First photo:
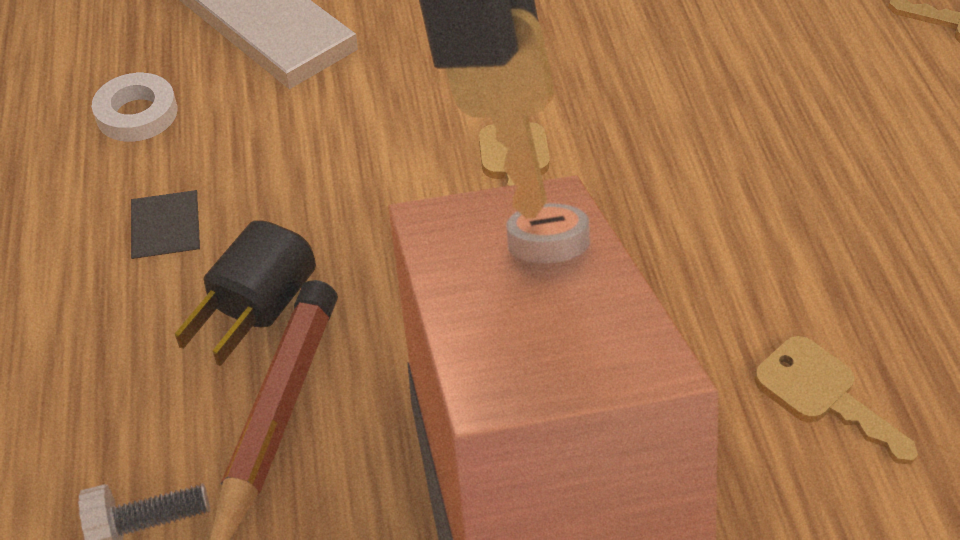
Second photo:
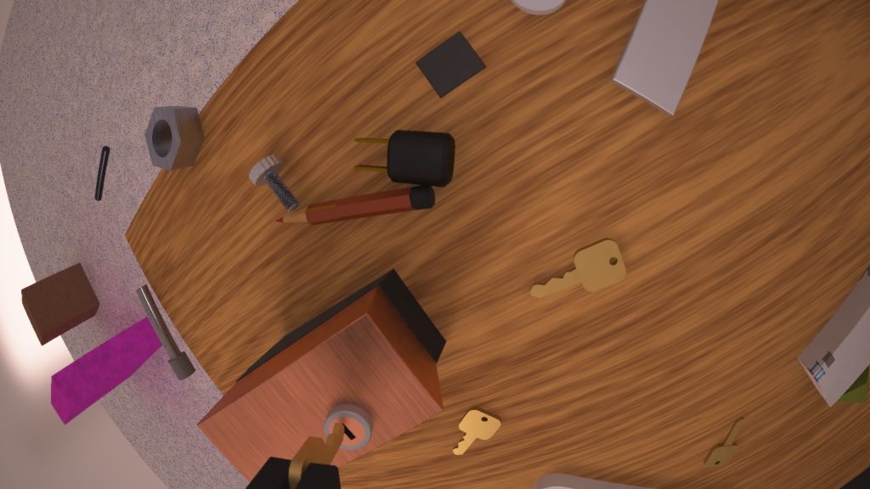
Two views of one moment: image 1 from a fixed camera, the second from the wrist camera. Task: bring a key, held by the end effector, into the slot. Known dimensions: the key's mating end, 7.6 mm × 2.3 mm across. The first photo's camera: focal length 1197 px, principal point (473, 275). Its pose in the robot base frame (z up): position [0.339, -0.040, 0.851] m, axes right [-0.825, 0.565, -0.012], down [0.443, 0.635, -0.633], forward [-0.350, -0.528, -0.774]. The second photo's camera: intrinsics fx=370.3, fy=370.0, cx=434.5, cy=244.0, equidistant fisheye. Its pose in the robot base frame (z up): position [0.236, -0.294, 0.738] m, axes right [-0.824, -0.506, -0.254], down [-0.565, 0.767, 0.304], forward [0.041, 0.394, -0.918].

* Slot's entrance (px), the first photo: (547, 220)
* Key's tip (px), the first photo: (532, 215)
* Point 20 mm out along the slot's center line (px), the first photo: (542, 136)
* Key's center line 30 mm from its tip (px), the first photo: (502, 89)
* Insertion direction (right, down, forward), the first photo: [0.09, 0.87, 0.48]
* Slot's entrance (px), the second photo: (347, 431)
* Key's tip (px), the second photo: (341, 428)
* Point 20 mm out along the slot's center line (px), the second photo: (338, 464)
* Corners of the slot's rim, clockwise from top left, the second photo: (337, 425), (343, 422), (356, 437), (351, 440)
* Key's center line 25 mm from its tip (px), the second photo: (321, 462)
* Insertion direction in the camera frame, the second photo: [-0.06, -0.10, 0.99]
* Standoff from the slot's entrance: 2 mm
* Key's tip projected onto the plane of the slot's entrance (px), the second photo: (341, 425)
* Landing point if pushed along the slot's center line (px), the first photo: (532, 222)
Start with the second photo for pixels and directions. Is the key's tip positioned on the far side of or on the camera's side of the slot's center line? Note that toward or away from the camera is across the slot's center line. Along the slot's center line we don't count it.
Camera's side
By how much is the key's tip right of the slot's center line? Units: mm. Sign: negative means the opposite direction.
-2
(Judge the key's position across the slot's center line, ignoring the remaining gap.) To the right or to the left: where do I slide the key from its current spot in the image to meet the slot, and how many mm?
To the right, 2 mm
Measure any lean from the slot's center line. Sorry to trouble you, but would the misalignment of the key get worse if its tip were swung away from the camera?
Yes
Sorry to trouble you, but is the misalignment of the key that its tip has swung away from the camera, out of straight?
Yes
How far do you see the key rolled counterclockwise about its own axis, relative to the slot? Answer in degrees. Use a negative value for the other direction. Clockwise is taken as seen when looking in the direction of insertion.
-34
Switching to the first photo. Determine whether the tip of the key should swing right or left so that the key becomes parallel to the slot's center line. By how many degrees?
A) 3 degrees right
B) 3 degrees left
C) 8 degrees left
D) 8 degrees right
C
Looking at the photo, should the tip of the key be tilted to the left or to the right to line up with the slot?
To the left.
